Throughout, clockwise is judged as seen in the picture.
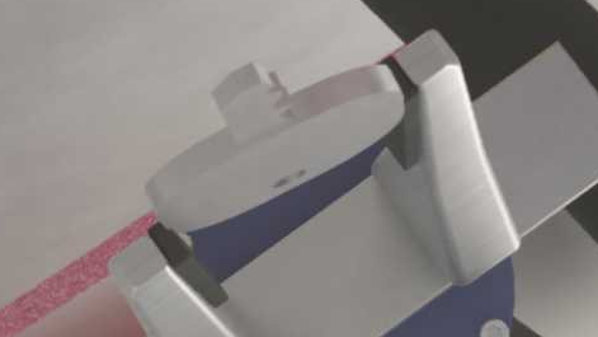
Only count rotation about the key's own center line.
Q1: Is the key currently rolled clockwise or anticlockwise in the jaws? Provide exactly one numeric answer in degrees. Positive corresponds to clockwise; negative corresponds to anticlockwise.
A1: 9
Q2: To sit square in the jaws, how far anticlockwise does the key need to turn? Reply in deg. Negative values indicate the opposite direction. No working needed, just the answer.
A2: 9
